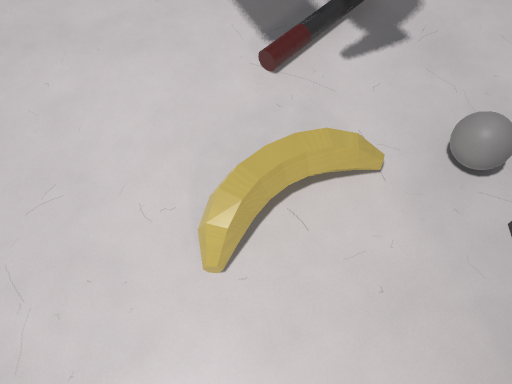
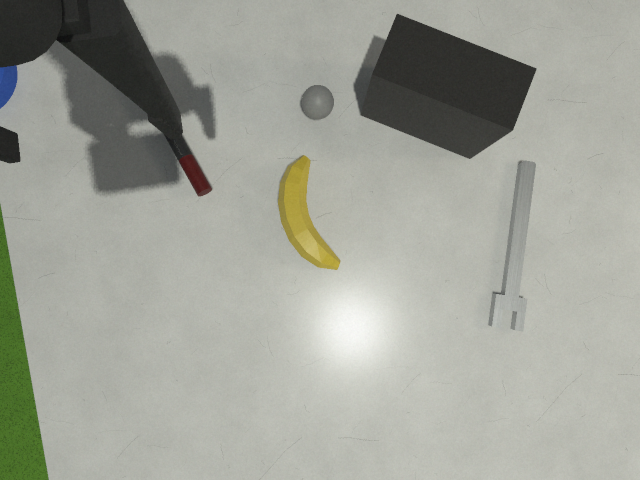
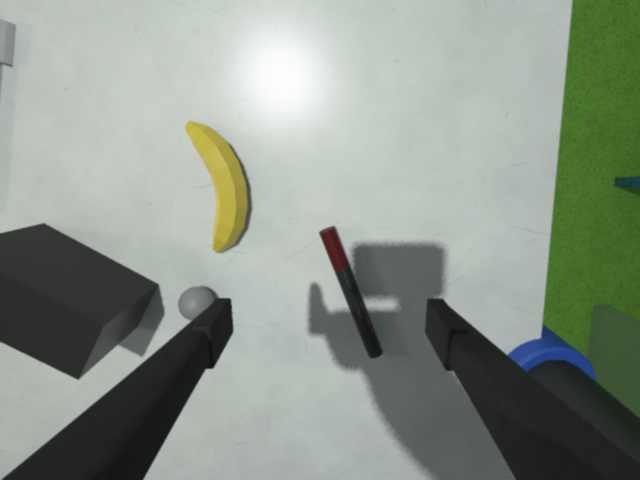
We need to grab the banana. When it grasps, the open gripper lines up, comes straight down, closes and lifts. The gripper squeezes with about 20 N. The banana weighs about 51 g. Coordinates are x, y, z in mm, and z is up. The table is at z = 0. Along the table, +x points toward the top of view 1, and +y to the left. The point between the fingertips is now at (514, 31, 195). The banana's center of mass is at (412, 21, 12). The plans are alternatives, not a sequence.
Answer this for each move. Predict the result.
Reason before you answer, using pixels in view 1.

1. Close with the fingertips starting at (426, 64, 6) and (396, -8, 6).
Open fingertips: (206, 164) and (333, 206)
Their height above the table: 6 mm
Way in: clear.
The fingers overlap it by 19 mm from their tips.
Width at the pads: 39 mm
Once gripped, the pads press on it about 5° from head-on.
Weight: about 51 g
Center of mass: (280, 176), 9 mm horizontally from the middle of where it's gripped
The pads can hold that.
Answer: It's held firmly, and lifts cleanly.

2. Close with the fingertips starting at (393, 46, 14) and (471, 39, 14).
Open fingertips: (234, 205) and (248, 99)
Their height above the table: 14 mm
Way in: a finger hits the banana at (245, 196).
Answer: A finger hits the banana on the way in.

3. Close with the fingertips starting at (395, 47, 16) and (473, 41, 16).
Open fingertips: (231, 199) and (245, 94)
Their height above the table: 16 mm
Way in: a finger hits the banana at (243, 193).
Answer: A finger hits the banana on the way in.

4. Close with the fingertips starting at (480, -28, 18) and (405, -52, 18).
Open fingertips: (354, 83) and (418, 179)
Their height above the table: 18 mm
Way in: clear.
Between the pads: nothing. They close 7 mm short of it.
Answer: The fingers miss it, and close on air.

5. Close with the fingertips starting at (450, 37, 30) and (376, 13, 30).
Open fingertips: (250, 103) and (300, 217)
Their height above the table: 30 mm
Way in: clear.
Between the pads: nothing. They close 5 mm short of it.
Answer: The fingers miss it, and close on air.
